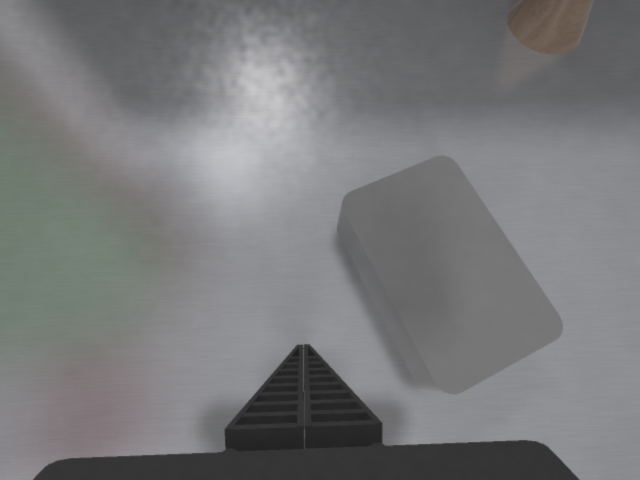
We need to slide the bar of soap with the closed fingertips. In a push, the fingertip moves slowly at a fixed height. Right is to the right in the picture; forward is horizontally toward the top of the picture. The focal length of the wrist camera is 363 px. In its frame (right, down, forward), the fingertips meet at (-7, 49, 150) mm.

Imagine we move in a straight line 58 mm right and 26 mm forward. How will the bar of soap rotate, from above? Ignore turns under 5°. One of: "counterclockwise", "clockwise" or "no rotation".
counterclockwise

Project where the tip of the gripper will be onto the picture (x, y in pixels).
(434, 296)

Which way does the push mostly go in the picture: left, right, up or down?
right

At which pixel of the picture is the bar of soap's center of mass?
(436, 269)

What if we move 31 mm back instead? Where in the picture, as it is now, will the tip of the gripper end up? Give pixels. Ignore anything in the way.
(302, 443)

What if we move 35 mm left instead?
(219, 357)
